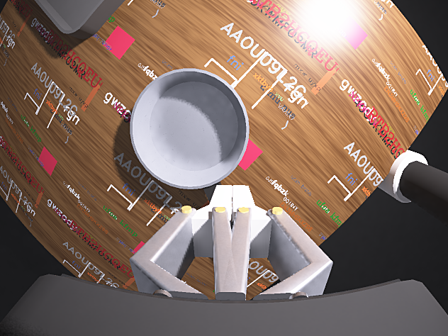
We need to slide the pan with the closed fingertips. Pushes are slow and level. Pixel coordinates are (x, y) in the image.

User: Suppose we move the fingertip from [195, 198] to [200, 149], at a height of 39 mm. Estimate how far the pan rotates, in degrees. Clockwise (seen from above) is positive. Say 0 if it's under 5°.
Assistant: -7
